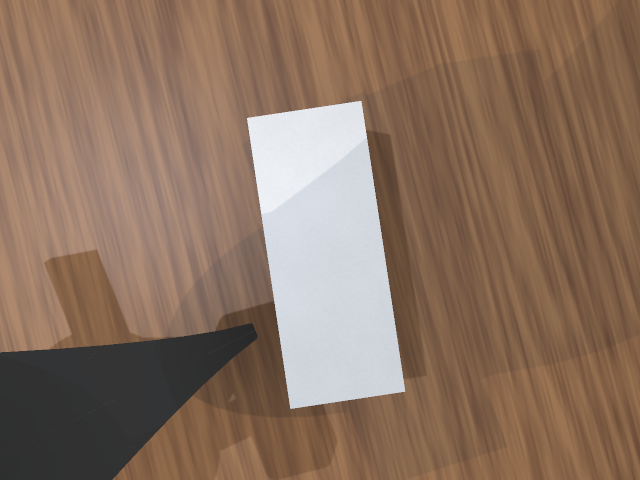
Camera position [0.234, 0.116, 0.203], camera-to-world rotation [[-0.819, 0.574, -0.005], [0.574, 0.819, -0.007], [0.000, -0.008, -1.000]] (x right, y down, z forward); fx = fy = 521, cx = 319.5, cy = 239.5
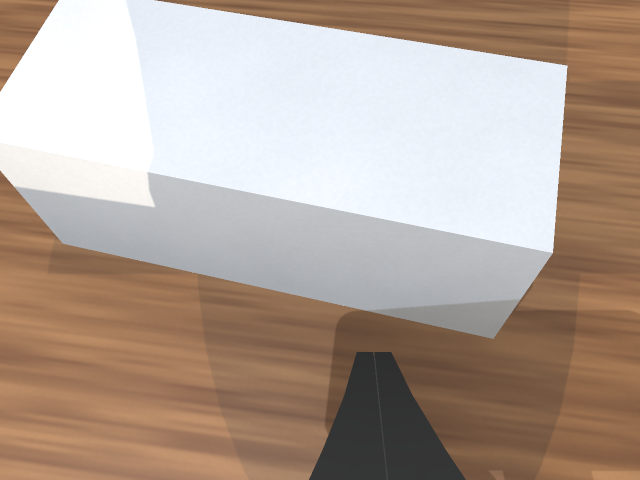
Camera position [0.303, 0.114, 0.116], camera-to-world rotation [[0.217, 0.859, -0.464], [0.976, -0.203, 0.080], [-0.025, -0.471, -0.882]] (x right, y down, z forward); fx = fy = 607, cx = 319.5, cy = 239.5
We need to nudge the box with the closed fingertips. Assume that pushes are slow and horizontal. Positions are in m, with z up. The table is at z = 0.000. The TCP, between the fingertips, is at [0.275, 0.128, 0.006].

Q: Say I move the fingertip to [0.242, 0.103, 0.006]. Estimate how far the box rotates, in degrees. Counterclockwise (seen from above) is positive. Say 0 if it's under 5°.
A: -9
